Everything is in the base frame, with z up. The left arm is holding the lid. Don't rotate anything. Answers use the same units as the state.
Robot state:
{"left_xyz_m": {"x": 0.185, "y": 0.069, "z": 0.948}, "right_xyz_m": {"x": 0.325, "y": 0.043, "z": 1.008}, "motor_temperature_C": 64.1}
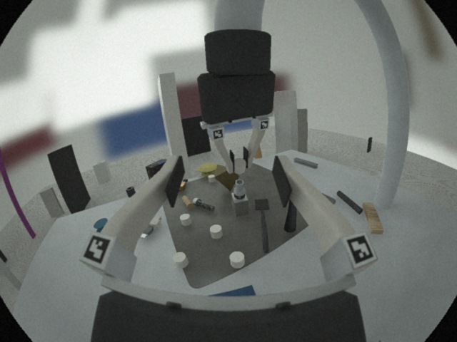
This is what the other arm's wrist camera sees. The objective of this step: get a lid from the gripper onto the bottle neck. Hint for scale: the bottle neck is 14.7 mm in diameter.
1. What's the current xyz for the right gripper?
{"x": 0.325, "y": 0.043, "z": 1.008}

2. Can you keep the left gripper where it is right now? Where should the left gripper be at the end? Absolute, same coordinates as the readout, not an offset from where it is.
{"x": 0.185, "y": 0.069, "z": 0.948}
